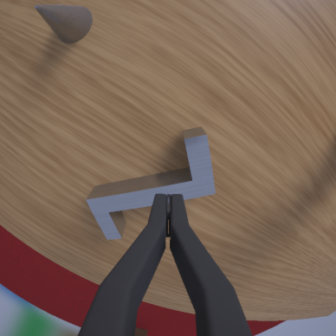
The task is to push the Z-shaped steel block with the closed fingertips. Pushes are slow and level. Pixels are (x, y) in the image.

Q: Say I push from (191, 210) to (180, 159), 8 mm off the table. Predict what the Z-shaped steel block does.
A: It slides, and turns counterclockwise by about 30° (seen from above).
